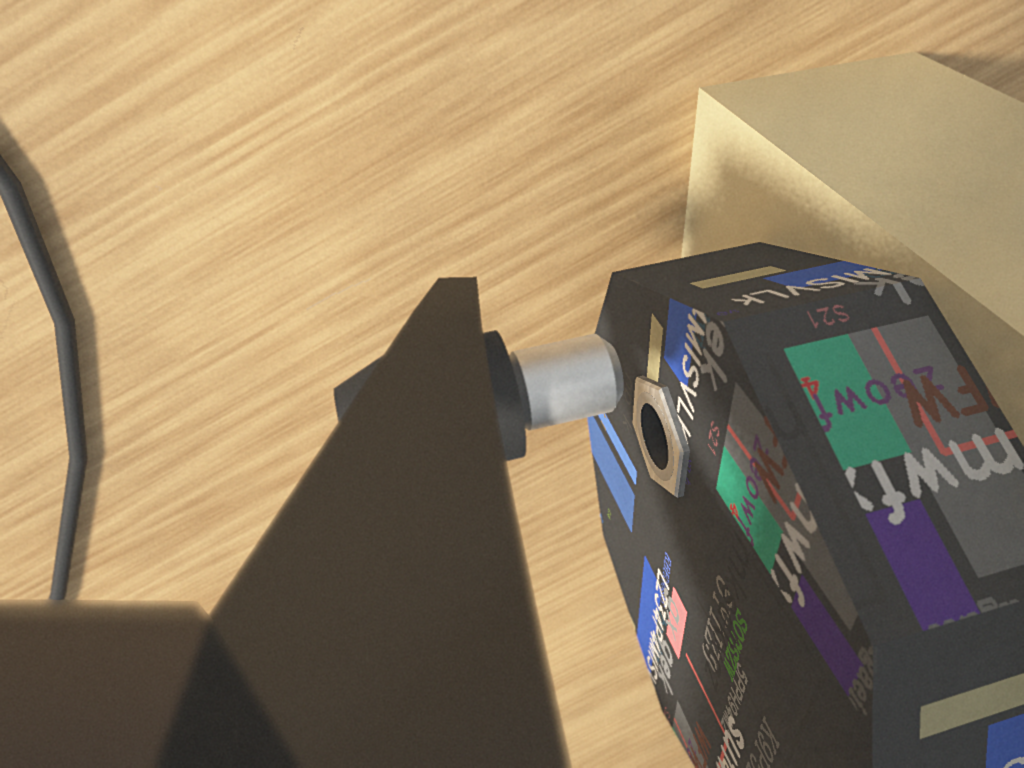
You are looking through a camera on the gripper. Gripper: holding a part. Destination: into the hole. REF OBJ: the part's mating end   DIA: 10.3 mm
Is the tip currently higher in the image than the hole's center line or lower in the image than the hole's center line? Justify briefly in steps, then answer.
Tip at [613, 370], hole at [654, 436]
Gap along the axis ≈ 10.1 mm
Pushed straight in, it lands at [685, 353]
Its miss has a component of 72.5 px toward the top of the picture
Scale that way ≈ 6.97 px/mm
Offset = 72.5 / 6.97 = 10.4 mm
Final answer: higher
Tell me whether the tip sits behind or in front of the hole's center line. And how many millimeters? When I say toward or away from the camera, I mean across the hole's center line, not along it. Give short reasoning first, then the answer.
Tip at [613, 370], hole at [654, 436]
Gap along the axis ≈ 10.1 mm
Pushed straight in, it lands at [685, 353]
Its miss has a component of 49.9 px toward the viewer
Scale that way ≈ 2.47 px/mm
Offset = 49.9 / 2.47 = 20.2 mm
Final answer: 20.2 mm in front
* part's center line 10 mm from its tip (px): [539, 386]
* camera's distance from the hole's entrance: 12.1 cm
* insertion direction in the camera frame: [0.96, -0.22, 0.16]
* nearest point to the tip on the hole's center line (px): [593, 451]
